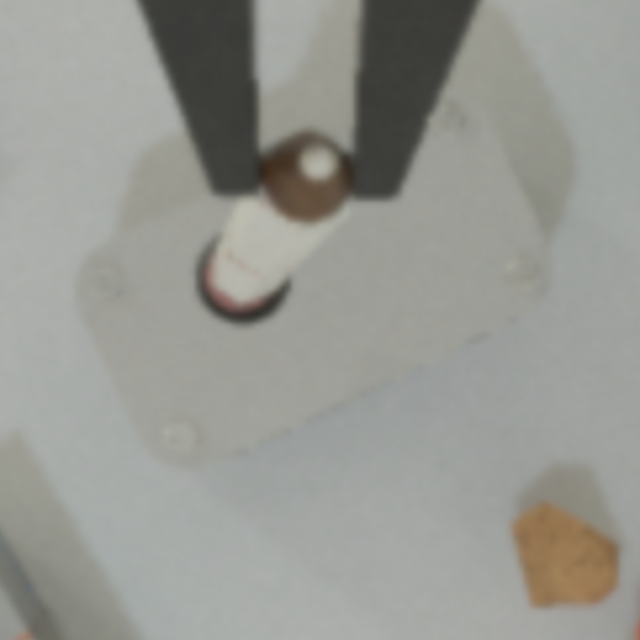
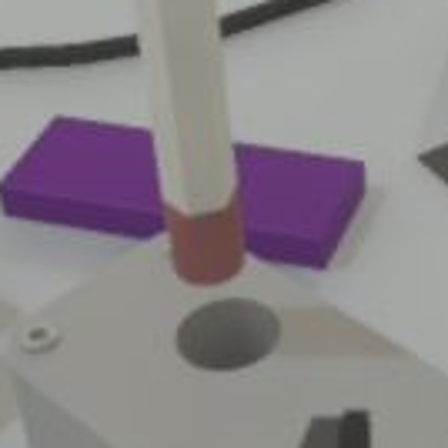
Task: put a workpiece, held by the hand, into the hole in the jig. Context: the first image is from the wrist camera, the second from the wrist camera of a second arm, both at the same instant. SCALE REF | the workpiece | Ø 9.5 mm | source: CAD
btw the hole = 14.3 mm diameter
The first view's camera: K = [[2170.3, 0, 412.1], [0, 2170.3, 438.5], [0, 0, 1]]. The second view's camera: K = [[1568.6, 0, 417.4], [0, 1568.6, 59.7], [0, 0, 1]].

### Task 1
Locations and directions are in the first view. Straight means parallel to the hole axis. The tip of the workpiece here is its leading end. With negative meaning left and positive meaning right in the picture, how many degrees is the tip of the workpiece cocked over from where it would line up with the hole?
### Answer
-5°

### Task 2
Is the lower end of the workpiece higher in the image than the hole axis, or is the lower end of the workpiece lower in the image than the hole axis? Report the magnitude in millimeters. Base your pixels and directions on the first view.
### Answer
Lower, 1.1 mm

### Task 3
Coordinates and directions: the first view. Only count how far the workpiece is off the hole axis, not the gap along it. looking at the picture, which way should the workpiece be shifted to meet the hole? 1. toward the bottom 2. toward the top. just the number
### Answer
2
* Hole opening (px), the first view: [242, 276]
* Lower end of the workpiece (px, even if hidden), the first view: [240, 277]
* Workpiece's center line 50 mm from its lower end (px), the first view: [261, 245]
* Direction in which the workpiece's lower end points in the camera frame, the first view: [-0.13, 0.00, 0.99]
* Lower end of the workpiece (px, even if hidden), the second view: [209, 265]
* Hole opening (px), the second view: [228, 333]
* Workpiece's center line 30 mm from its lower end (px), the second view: [186, 85]
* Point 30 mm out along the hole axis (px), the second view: [202, 155]
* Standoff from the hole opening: 12.3 mm
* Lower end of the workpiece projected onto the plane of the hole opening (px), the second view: [220, 335]
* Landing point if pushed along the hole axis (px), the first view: [242, 284]

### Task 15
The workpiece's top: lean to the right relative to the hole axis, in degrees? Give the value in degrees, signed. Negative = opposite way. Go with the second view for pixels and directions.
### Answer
1
